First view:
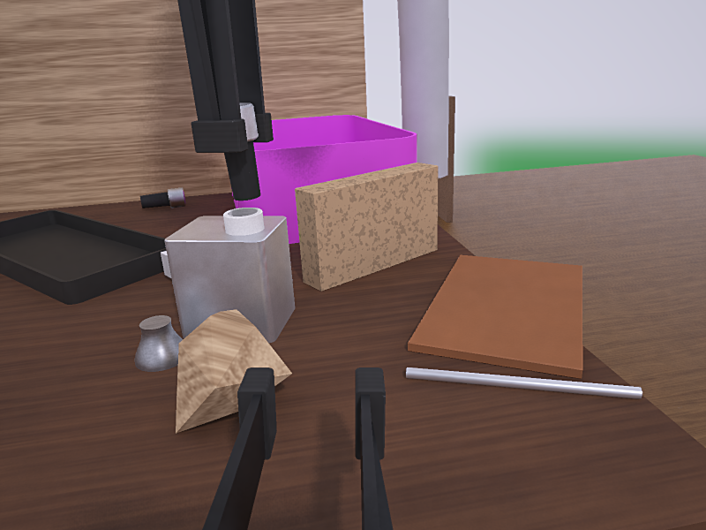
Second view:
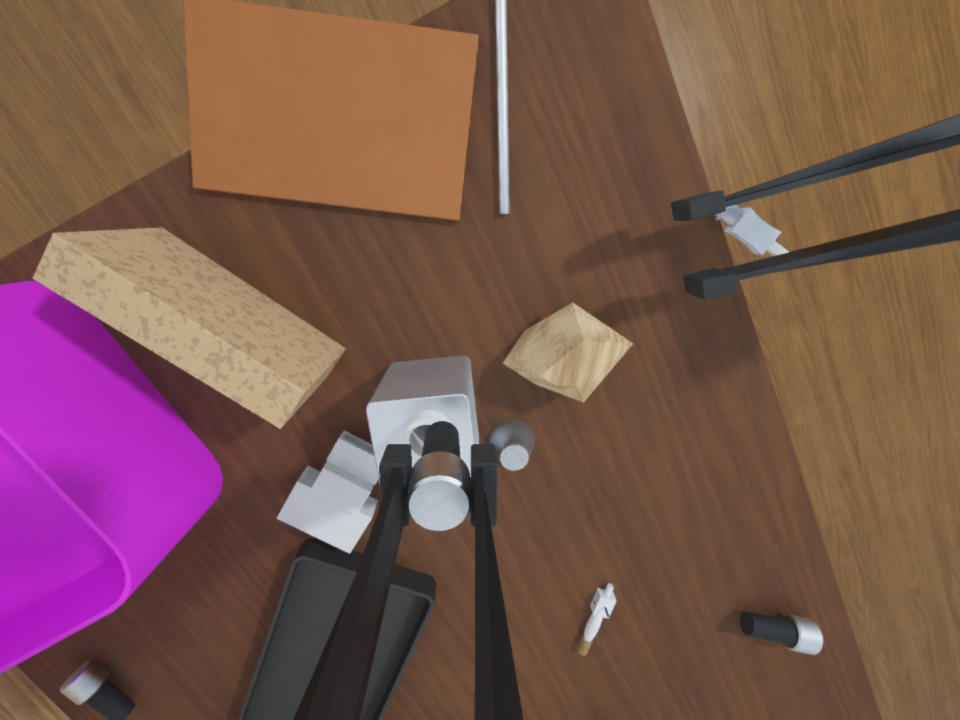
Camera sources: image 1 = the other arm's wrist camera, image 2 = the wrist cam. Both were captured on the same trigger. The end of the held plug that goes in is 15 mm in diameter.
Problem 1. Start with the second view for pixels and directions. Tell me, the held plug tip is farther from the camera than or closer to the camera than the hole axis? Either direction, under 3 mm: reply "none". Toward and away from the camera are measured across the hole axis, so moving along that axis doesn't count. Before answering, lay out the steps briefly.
The second view: leading end at (442, 436), hole at (427, 441)
The first view: leading end at (247, 196), hole at (242, 212)
Let g be the gap along the axis, d the offset away from the second view's camera, and s the offset to the right in the second view
s ≈ 5.7 mm
In the second view it looks -3.1 mm out along the axis: 0.47 g + 0.88 d - 0.03 s = -3.1
In the first view it looks 7.6 mm out along the axis: 0.97 g + 0.16 d - 0.19 s = 7.6
Solving: g = 10.4 mm, d = -8.9 mm
Answer: Closer

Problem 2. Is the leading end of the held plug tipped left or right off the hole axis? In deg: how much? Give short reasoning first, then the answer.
Leading end at (442, 436)
30 mm back along its center line: (440, 478)
If it were straight, that would be at (436, 475)
The difference has a component of 4.5 px right
At about 2.87 px/mm, that's 4.5 / 2.87 = 1.6 mm
Its tail end leans asin(1.6 / 30) = 3° that way, so its leading end points left
Answer: Left, 3 degrees

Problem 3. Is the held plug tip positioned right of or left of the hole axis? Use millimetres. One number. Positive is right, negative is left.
+5.7

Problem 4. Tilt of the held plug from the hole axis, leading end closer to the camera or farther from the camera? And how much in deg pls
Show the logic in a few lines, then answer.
Leading end at (442, 436)
30 mm back along its center line: (440, 478)
If it were straight, that would be at (436, 475)
The difference has a component of 1.7 px farther from the camera
At about 2.53 px/mm, that's 1.7 / 2.53 = 0.7 mm
Its tail end leans asin(0.7 / 30) = 1° that way, so its leading end points closer to the camera
Answer: Closer, 1 degree
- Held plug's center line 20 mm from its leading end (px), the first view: (240, 158)
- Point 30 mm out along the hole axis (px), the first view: (235, 156)
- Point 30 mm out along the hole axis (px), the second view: (419, 478)
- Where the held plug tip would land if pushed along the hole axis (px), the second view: (443, 424)
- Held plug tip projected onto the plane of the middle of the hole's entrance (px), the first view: (249, 216)
